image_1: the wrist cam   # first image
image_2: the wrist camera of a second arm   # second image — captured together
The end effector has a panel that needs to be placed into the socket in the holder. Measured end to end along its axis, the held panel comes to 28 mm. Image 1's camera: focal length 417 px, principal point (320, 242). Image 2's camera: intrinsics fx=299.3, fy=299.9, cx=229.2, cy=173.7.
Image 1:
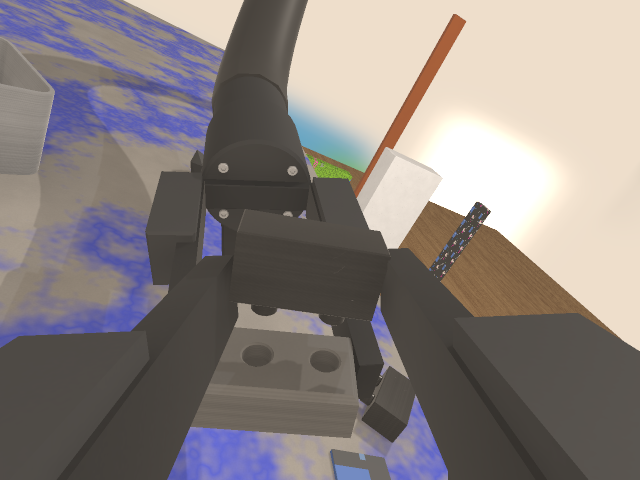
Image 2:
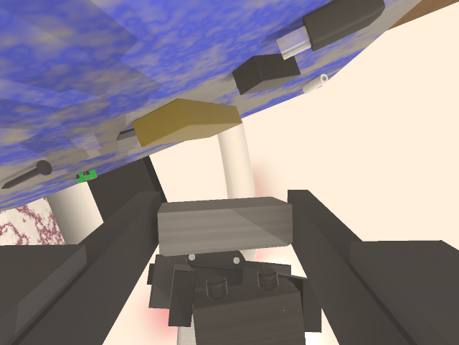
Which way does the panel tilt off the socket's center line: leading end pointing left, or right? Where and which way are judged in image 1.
Left
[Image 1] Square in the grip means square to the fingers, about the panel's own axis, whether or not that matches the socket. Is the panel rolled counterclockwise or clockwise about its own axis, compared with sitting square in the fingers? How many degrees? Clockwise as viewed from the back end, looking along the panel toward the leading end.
Counterclockwise, 1 deg
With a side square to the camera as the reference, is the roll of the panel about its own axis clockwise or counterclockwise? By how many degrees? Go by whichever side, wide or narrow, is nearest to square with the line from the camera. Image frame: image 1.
Counterclockwise, 6 deg
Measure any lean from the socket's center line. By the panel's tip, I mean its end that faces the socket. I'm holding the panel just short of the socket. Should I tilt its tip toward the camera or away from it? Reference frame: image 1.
Away from the camera.
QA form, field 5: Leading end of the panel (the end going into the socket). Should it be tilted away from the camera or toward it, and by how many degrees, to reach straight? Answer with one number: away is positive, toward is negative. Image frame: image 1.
4°
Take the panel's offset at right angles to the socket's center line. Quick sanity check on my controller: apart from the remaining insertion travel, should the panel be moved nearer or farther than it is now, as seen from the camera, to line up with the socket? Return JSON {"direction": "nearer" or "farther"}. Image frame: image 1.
{"direction": "nearer"}
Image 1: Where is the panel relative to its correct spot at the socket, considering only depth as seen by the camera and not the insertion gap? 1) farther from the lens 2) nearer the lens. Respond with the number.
1
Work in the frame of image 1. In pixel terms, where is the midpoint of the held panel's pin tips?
(297, 314)
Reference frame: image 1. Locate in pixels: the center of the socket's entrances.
(291, 356)
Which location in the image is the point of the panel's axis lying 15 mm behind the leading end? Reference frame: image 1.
(306, 270)
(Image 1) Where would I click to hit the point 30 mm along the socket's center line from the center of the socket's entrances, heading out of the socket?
(302, 273)
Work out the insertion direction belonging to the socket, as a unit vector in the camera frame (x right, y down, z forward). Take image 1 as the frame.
[-0.13, 0.86, 0.49]
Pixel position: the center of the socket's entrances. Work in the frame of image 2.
(236, 242)
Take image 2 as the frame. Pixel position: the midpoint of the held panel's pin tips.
(241, 275)
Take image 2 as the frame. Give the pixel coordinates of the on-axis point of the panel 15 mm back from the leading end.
(245, 314)
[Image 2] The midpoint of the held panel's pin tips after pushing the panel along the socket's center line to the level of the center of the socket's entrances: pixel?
(240, 246)
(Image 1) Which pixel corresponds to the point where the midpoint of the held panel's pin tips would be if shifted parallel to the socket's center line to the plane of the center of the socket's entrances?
(293, 342)
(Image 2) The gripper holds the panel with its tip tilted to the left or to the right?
The tip is tilted to the left.
